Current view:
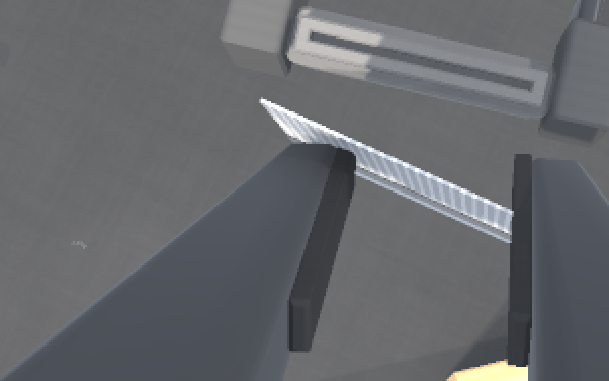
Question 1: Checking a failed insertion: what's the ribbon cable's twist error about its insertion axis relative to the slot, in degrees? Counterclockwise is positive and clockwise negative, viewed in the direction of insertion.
-11°
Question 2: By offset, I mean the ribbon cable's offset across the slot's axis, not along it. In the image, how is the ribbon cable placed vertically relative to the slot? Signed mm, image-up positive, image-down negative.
-17.1 mm
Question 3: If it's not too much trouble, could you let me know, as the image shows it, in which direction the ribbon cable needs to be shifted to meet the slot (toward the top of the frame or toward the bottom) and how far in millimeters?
Toward the top of the frame, 17.1 mm
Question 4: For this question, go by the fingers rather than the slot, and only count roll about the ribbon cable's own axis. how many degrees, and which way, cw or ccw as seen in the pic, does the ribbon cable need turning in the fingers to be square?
20° ccw
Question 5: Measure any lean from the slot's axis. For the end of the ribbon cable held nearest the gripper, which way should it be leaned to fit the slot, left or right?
right
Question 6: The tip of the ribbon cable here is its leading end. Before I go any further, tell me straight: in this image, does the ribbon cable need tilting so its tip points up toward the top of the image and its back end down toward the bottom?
Yes
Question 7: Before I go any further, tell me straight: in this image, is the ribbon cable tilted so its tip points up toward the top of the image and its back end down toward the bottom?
No
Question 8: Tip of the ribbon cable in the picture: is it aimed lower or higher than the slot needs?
lower
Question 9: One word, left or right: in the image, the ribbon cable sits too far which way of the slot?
left
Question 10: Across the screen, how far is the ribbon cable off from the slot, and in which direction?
1.6 mm to the left
